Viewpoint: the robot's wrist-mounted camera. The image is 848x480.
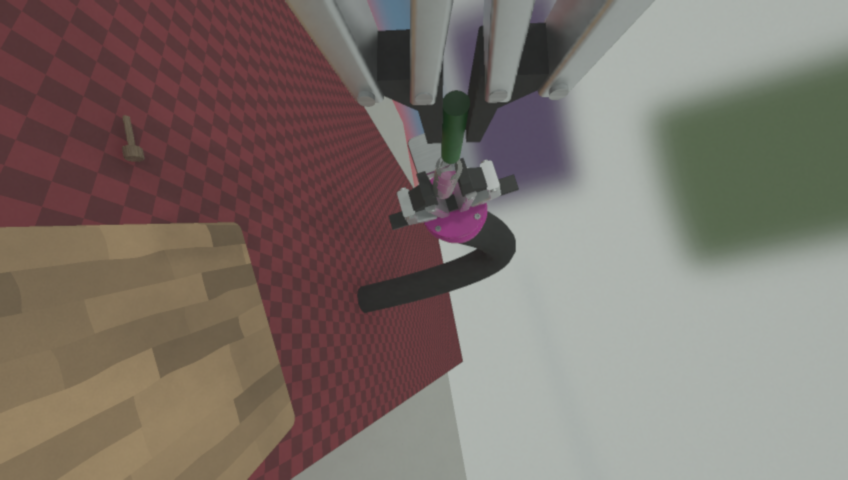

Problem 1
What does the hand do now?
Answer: Tilt the held piece's rear end 4° right, pivoting on its leading end. Move the held piece 0.9 mm right and 1.2 mm closer to the camera. Then guide it straight in.
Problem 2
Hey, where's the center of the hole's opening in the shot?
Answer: (448, 167)
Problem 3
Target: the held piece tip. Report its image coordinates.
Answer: (450, 154)
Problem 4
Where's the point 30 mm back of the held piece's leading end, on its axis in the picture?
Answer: (454, 118)
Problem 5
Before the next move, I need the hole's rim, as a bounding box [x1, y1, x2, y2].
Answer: [439, 158, 458, 176]
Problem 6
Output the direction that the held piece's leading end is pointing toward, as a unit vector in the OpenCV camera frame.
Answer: [0.05, 0.12, 0.99]
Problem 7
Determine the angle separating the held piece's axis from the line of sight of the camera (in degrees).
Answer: 24°
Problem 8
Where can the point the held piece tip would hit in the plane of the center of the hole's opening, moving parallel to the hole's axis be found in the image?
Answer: (447, 164)
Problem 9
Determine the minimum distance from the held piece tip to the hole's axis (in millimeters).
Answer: 1.5 mm
